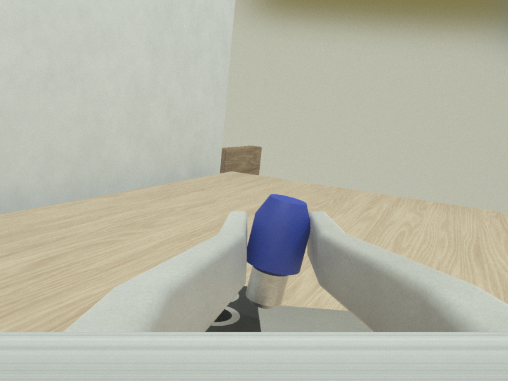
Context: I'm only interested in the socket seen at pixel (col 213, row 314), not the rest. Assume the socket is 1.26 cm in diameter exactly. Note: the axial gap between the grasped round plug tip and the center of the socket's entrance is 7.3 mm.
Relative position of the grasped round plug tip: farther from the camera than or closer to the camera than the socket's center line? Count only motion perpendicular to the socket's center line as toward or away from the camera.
Closer
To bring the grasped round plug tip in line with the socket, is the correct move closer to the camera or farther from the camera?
Farther
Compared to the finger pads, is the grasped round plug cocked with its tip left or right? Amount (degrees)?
13 degrees left
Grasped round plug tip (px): [262, 303]
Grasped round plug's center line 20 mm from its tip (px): [276, 246]
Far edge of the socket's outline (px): [215, 307]
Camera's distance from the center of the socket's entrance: 17.8 cm
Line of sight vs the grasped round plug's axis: 69 degrees
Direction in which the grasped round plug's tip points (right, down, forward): [-0.23, 0.96, 0.16]
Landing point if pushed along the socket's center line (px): [260, 323]
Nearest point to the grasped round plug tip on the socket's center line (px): [215, 294]
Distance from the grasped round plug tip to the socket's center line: 16.5 mm
